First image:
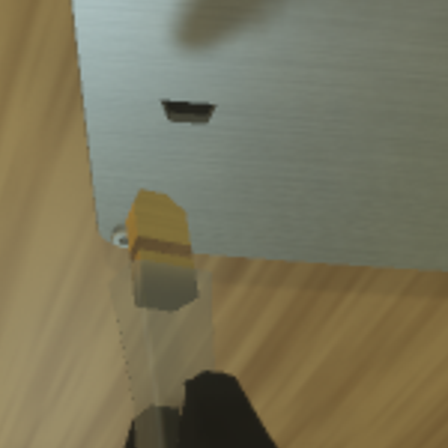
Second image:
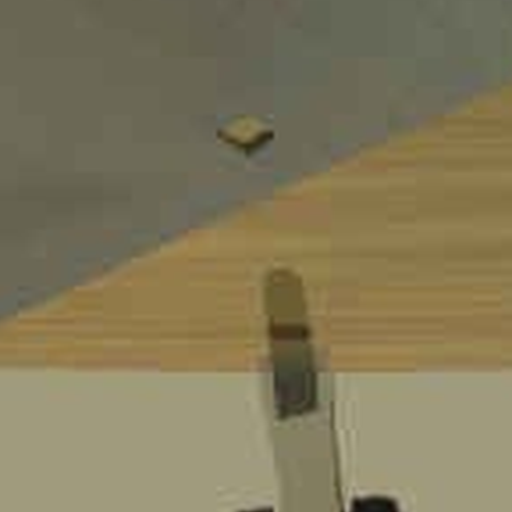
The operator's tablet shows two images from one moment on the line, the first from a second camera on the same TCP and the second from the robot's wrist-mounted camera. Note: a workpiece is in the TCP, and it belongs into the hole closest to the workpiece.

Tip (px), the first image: [149, 196]
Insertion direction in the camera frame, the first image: [0.11, -0.80, 0.59]

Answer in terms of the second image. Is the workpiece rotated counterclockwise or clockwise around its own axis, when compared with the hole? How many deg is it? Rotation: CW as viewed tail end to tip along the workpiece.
Clockwise, 29°

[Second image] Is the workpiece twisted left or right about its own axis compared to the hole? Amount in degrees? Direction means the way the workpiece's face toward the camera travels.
Right, 29°
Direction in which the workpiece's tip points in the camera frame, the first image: [-0.11, -0.80, 0.60]
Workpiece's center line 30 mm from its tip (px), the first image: [177, 414]
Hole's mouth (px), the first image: [188, 112]
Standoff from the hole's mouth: 16 mm
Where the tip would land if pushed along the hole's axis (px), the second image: [251, 153]
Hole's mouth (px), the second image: [247, 136]

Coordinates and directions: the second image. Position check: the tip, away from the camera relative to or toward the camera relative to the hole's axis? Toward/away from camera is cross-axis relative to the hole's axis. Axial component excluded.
Away

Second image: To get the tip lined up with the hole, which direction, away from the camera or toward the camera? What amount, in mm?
Toward, 4 mm
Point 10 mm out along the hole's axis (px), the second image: [266, 213]
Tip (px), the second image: [281, 276]
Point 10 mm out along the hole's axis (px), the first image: [182, 169]
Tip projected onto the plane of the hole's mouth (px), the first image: [161, 102]

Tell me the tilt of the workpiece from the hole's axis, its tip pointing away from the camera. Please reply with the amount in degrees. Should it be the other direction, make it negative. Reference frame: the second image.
+11

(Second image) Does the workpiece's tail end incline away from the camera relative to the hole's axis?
No

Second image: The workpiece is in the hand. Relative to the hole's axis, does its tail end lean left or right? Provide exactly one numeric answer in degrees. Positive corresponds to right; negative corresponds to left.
-5

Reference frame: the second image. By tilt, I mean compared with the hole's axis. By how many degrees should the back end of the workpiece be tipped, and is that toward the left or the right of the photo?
5°, toward the right.
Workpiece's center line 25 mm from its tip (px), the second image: [308, 488]
